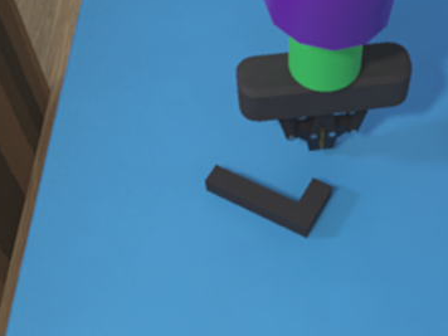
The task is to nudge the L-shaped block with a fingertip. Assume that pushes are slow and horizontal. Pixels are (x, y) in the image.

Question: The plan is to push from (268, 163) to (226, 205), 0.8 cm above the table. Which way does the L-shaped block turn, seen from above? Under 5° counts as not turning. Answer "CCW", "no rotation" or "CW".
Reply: CCW
